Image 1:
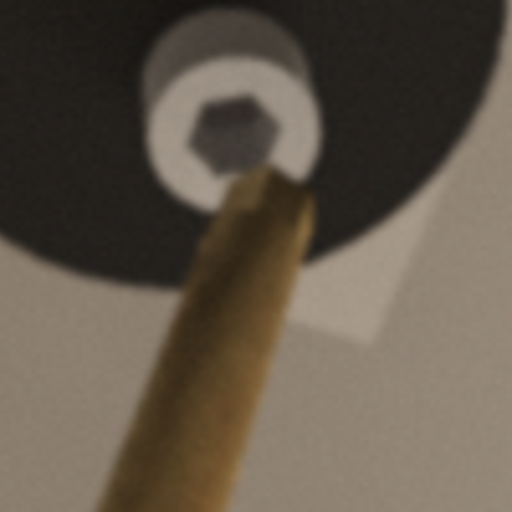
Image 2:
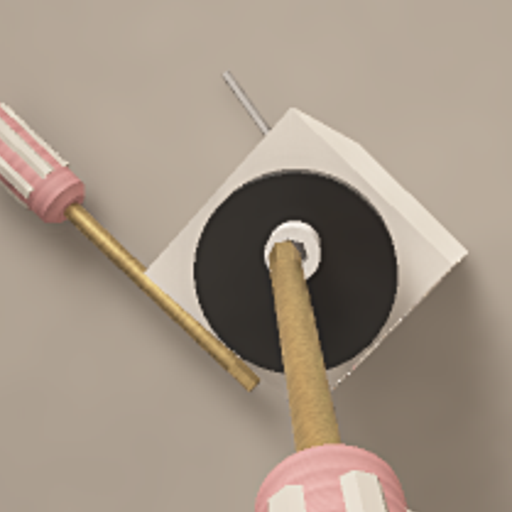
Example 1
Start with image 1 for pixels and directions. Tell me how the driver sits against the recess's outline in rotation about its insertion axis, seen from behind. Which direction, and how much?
Counterclockwise, 17 degrees
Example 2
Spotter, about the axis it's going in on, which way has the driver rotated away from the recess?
Counterclockwise
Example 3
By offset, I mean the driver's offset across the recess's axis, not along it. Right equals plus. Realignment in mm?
-1 mm
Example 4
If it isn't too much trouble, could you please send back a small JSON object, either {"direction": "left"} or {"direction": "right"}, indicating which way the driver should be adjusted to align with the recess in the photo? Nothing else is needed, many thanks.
{"direction": "left"}
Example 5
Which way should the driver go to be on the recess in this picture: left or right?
left
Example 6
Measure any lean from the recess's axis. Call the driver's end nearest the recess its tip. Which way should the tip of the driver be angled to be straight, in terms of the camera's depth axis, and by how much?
Toward the camera, 10°
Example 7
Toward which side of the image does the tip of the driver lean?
Right
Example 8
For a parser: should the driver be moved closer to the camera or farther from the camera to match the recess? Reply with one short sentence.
It should be moved closer to the camera.
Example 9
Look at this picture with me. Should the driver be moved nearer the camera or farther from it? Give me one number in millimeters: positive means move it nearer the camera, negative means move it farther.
+1 mm
